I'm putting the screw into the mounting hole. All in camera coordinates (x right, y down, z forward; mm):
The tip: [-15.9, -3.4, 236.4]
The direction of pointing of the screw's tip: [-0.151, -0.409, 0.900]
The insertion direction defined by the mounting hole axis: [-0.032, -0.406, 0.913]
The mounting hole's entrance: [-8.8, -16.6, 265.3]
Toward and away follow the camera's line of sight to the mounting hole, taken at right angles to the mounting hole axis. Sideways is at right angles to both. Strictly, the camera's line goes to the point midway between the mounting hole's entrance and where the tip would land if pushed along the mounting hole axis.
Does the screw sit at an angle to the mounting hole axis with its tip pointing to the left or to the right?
left
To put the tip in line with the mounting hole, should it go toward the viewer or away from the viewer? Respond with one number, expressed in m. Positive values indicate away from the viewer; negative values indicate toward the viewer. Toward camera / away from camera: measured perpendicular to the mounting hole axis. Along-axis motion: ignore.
-0.001
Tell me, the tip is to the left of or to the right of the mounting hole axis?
left
